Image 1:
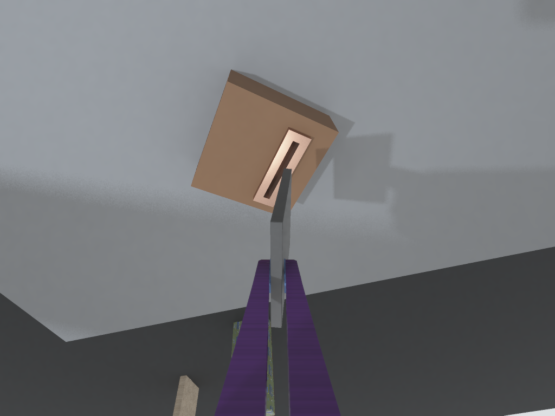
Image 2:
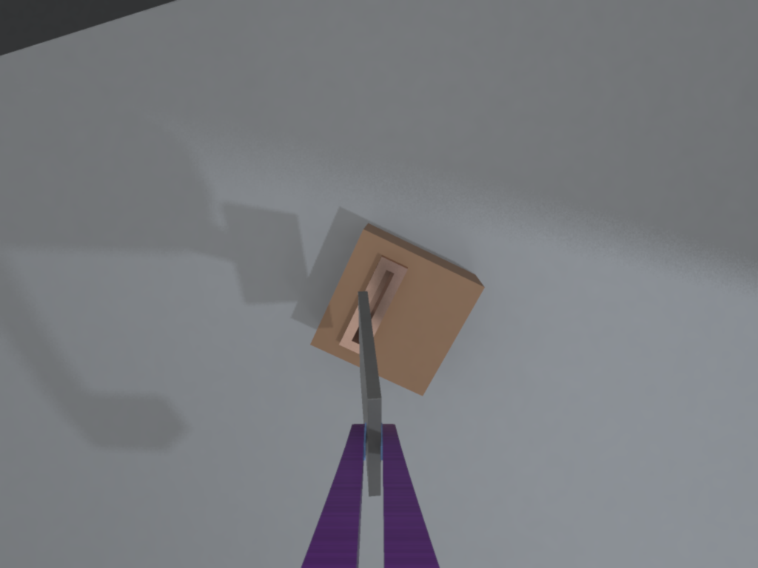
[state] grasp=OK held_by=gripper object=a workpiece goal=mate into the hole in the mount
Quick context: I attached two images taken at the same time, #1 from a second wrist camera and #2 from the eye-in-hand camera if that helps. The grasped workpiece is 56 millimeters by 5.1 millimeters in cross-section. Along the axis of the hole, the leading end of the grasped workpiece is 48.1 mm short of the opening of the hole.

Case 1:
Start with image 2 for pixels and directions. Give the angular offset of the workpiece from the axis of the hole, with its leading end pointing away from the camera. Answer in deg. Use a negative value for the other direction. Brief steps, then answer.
Leading end at [363, 334]
50 mm back along its center line: [369, 398]
If it were straight, that would be at [352, 377]
The difference has a component of 19.3 px away from the camera
At about 1.99 px/mm, that's 19.3 / 1.99 = 9.7 mm
Its rear end leans asin(9.7 / 50) = 11° that way, so its leading end points towards the camera
Final answer: -11

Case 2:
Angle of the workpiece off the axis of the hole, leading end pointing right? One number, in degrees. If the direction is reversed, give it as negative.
-12

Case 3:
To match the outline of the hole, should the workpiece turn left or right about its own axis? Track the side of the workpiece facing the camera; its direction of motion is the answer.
Right
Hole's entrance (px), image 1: [280, 171]
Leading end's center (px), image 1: [287, 208]
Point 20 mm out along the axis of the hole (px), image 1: [282, 185]
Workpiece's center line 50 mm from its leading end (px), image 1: [281, 245]
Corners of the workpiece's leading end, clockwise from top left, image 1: [283, 168], [291, 168], [289, 243], [282, 243]
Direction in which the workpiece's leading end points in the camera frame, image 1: [0.09, -0.39, 0.92]
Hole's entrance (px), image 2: [372, 308]
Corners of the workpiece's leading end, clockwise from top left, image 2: [357, 291], [367, 290], [368, 372], [359, 372]
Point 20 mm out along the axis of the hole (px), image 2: [370, 318]
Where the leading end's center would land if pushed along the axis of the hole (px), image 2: [370, 307]
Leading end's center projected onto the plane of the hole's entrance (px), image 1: [282, 172]

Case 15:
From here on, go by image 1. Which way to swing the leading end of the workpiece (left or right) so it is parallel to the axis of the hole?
Left

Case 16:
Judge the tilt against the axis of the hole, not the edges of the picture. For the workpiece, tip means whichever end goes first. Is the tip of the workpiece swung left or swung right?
It's swung right.
